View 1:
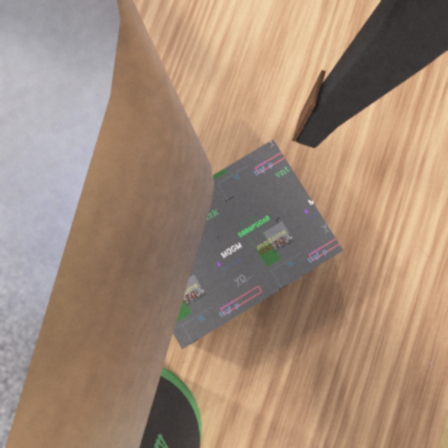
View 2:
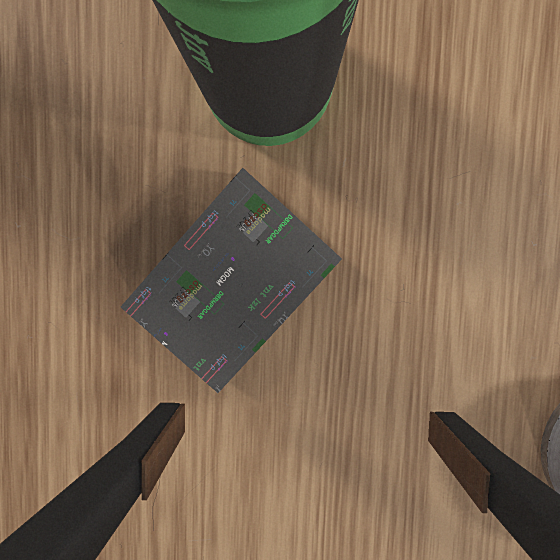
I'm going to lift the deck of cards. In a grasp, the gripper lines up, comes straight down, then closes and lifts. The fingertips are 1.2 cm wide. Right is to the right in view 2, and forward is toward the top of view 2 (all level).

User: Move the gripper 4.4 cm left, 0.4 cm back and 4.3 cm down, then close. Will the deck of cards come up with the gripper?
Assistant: No.

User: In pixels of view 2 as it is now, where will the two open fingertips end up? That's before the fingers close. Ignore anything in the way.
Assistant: (125, 386) and (311, 393)

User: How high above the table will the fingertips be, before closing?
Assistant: 0.9 cm

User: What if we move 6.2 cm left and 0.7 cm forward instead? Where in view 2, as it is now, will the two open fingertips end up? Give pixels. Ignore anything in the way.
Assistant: (33, 400) and (274, 408)

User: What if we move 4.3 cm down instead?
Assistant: (208, 380) and (396, 386)
